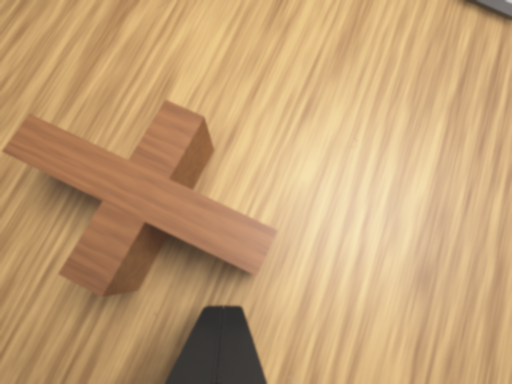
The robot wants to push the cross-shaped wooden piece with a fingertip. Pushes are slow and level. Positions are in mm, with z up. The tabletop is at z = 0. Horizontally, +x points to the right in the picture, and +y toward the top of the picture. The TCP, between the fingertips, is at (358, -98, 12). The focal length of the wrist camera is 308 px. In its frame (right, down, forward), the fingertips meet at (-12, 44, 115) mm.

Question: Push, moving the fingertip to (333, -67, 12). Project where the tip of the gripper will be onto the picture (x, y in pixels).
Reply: (161, 226)

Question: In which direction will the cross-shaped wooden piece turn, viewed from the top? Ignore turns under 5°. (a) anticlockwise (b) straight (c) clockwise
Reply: b

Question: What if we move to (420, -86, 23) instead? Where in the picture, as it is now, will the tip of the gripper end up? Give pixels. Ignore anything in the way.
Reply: (400, 277)

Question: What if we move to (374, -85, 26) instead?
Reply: (269, 272)
